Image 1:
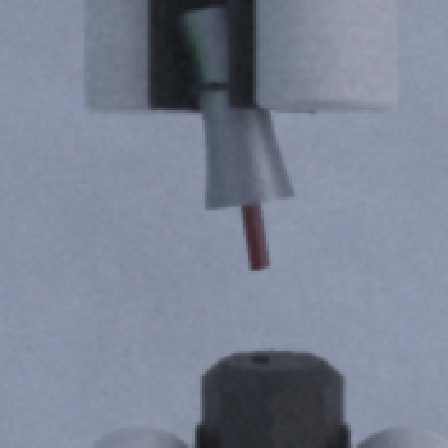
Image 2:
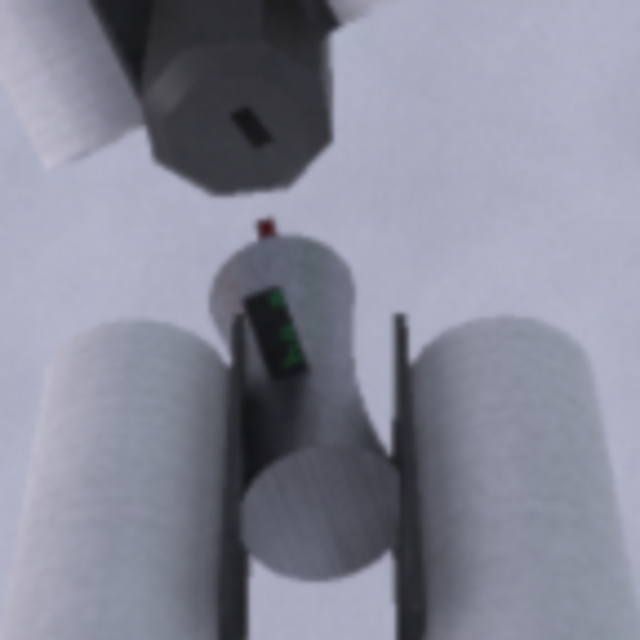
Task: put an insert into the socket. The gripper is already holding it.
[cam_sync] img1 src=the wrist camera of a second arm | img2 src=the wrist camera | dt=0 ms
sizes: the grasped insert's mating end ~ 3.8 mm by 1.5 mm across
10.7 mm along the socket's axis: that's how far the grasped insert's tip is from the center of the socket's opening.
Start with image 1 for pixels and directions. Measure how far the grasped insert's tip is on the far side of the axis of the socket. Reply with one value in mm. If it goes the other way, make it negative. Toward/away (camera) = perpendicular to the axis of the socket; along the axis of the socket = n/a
3.6
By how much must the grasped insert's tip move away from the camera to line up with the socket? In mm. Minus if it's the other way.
-3.6
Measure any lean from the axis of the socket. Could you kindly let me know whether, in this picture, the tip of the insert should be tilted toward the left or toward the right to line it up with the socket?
The tip should be tilted toward the left.
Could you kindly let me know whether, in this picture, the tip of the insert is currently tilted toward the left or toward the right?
The tip is tilted toward the right.
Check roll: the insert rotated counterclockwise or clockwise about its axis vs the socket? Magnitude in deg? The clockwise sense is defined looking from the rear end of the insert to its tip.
15.4° clockwise
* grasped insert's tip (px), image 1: (260, 269)
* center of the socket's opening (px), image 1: (259, 359)
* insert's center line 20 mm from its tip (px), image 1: (235, 110)
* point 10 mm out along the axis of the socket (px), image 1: (259, 278)
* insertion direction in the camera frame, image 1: [0.00, 1.00, 0.05]
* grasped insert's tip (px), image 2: (270, 235)
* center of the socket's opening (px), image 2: (251, 127)
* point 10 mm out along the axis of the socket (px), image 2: (248, 200)
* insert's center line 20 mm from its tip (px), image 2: (301, 396)
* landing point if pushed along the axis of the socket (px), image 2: (272, 156)
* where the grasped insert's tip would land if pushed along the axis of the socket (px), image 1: (260, 354)
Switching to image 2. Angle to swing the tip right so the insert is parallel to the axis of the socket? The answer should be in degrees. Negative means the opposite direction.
7.5
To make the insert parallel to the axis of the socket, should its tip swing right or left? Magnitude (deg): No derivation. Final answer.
7.5° right
